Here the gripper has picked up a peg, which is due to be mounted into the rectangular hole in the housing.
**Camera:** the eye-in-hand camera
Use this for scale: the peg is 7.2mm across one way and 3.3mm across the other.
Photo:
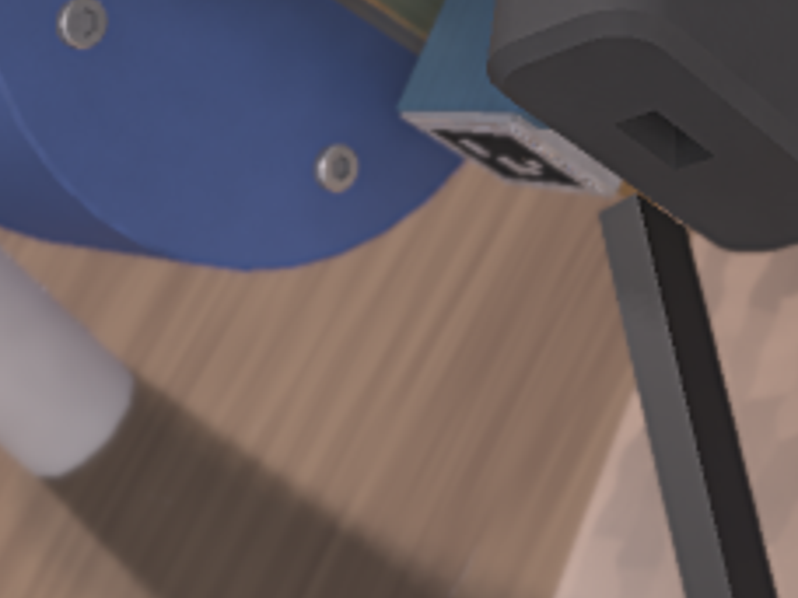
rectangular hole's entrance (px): x=665, y=140
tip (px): x=643, y=220
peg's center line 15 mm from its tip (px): x=685, y=401
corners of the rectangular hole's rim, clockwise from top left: x=612, y=124, x=655, y=110, x=715, y=157, x=674, y=170
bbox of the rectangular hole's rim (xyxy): [612, 110, 715, 170]
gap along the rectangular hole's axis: 6.0 mm
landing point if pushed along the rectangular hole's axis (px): x=648, y=149
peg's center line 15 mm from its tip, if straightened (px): x=629, y=409
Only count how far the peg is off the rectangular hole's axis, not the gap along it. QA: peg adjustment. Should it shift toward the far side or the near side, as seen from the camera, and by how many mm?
Near side, 1.4 mm
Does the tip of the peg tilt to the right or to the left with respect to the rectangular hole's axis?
left
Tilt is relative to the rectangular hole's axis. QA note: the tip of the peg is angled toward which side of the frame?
Left
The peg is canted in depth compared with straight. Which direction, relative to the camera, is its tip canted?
Away from the camera
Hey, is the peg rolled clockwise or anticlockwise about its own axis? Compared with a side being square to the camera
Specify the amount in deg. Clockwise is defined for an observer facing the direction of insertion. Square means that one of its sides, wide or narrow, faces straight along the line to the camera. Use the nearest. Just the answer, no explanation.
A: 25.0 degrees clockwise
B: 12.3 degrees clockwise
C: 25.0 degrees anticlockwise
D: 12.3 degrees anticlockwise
C
